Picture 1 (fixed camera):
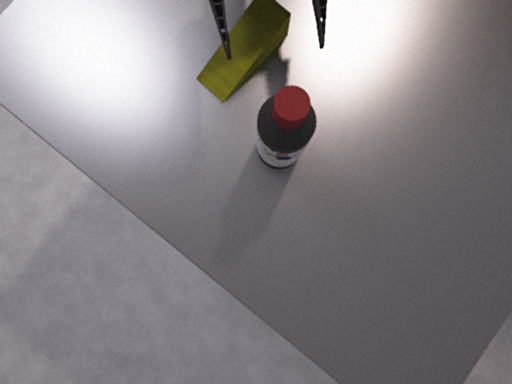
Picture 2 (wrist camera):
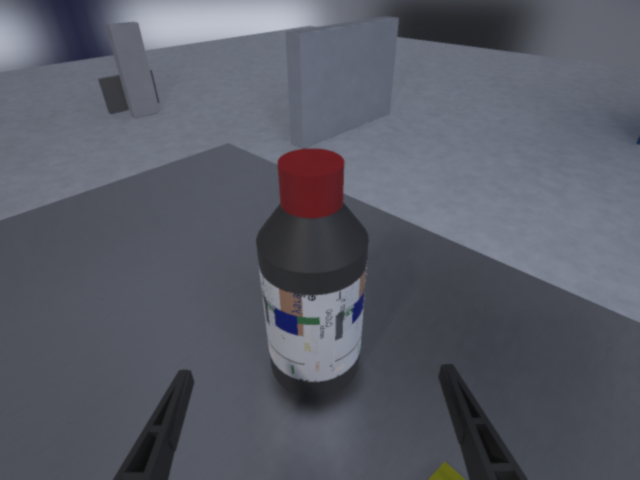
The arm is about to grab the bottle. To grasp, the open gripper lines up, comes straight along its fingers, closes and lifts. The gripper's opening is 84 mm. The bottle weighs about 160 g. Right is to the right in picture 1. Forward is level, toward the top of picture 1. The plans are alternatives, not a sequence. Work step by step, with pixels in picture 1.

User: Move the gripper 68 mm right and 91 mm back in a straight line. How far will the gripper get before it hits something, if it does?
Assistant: Path of the gripper's tip: (275, 52) to (351, 146)
Height above the table: 82 mm to 82 mm
After 57 mm, a finger hits the bottle at (267, 104).
Answer: About 57 mm

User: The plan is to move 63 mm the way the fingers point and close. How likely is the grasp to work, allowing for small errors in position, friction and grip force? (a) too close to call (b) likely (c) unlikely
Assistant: Open fingertips: (238, 121) and (329, 111)
Their height above the table: 82 mm
Way in: clear.
The fingers overlap it by 19 mm from their tips.
Width at the pads: 50 mm
Once gripped, the pads press on it about 15° from head-on.
Weight: about 160 g
Center of mass: (283, 133)
The pads can hold that.
Answer: b

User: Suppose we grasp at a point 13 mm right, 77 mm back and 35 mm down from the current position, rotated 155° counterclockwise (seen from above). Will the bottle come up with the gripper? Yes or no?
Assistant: Open fingertips: (248, 129) and (325, 154)
Their height above the table: 47 mm
Way in: clear.
The fingers overlap it by 21 mm from their tips.
Width at the pads: 50 mm
Once gripped, the pads press on it about 15° from head-on.
Weight: about 160 g
Center of mass: (283, 133)
The pads can hold that.
Answer: Yes

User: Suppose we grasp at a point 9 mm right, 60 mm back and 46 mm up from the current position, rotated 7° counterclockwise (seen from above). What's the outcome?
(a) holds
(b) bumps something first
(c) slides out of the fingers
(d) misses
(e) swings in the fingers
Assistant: Open fingertips: (237, 102) and (344, 78)
Their height above the table: 128 mm
Way in: clear.
The fingers overlap it by 4 mm from their tips.
They meet a corner or a slope.
That's too steep for friction to hold.
Answer: c

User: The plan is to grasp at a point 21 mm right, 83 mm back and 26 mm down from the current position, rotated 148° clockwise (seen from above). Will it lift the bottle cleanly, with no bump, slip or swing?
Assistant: Open fingertips: (263, 171) and (328, 120)
Their height above the table: 56 mm
Way in: clear.
The fingers overlap it by 8 mm from their tips.
They only catch its edge, so the first finger pushes it aside.
Answer: No

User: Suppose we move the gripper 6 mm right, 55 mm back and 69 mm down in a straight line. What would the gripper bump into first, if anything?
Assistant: Path of the gripper's tip: (275, 52) to (277, 132)
Height above the table: 82 mm to 13 mm
After 31 mm, the body of the gripper hits the wedge at (284, 7).
Answer: The wedge
